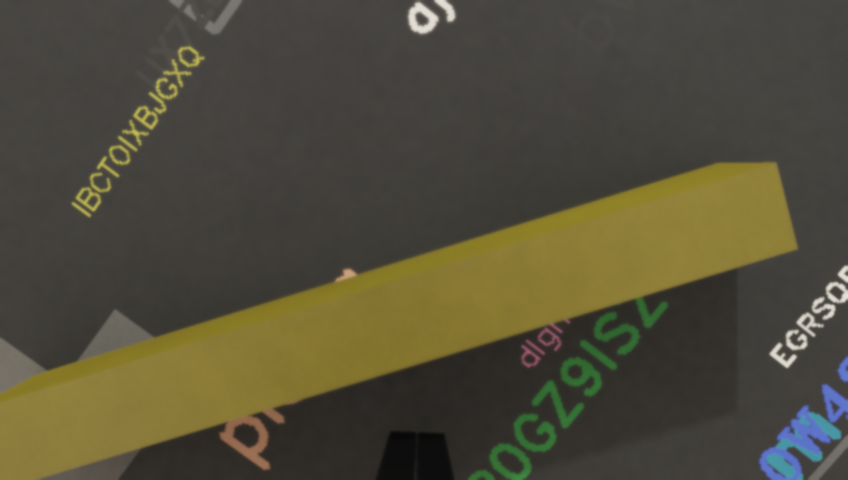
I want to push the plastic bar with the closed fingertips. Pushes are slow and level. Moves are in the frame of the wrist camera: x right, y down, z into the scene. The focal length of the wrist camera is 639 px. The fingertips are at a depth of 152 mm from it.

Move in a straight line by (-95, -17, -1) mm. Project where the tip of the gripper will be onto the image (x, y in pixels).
(12, 389)

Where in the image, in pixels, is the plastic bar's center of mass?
(376, 318)

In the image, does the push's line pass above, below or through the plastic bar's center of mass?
Below it

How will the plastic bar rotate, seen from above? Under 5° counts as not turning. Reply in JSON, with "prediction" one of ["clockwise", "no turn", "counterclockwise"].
{"prediction": "clockwise"}
